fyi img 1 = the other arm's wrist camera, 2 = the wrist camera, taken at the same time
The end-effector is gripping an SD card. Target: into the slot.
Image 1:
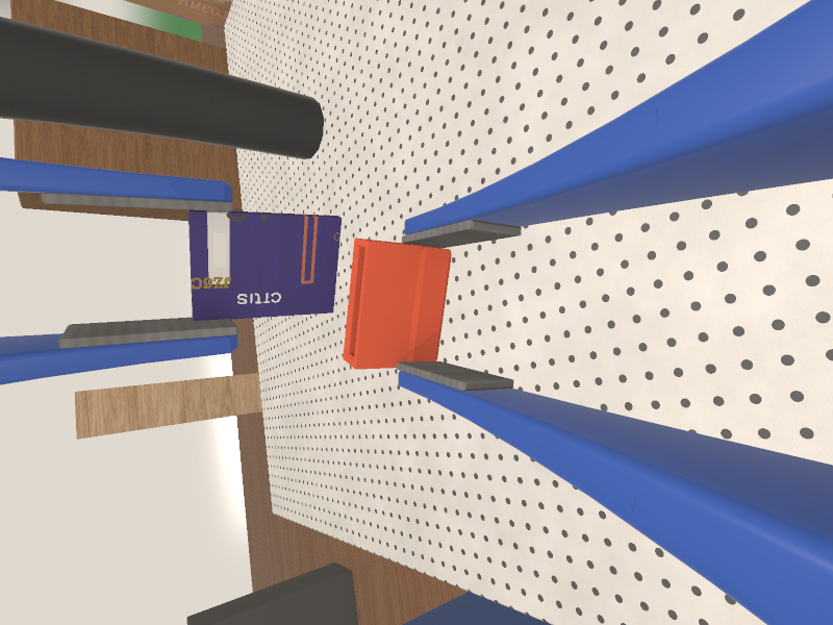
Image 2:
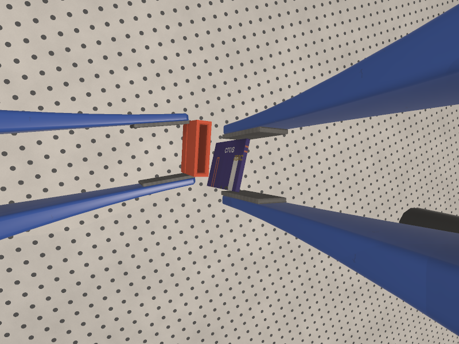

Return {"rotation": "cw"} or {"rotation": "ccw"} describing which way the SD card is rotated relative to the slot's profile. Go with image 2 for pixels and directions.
{"rotation": "cw"}
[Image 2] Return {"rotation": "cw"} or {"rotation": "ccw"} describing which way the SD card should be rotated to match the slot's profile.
{"rotation": "ccw"}
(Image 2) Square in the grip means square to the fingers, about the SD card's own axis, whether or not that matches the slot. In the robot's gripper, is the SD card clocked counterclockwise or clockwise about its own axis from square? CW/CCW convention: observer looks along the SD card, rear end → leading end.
clockwise
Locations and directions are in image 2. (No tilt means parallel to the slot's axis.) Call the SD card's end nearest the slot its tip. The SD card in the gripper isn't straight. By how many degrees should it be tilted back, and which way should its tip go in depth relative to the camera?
2°, tip toward the camera
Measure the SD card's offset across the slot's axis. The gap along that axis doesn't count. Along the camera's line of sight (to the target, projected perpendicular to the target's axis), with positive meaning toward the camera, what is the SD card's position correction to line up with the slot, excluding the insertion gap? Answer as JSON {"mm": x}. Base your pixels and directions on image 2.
{"mm": 5.6}
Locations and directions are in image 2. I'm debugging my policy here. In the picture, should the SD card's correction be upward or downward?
Upward
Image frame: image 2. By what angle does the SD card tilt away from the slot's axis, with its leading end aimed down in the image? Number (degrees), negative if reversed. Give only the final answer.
5
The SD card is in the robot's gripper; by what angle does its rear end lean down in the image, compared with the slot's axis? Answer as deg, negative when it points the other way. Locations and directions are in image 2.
-5
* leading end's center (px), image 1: [336, 265]
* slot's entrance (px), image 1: [354, 303]
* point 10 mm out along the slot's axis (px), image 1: [314, 301]
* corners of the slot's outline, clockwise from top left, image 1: [356, 247], [364, 249], [353, 358], [346, 353]
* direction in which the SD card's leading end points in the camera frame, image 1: [0.87, -0.07, 0.50]
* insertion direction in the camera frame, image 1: [0.87, 0.02, 0.50]
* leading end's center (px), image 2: [213, 164]
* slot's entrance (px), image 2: [202, 149]
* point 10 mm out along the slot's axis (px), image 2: [210, 149]
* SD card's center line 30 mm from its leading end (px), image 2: [240, 165]
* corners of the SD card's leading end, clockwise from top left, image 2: [215, 142], [219, 143], [210, 186], [206, 185]
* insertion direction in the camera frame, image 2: [-0.48, -0.13, 0.87]
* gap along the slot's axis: 3.8 mm
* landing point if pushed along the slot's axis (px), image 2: [210, 164]
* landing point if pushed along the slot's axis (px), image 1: [351, 267]
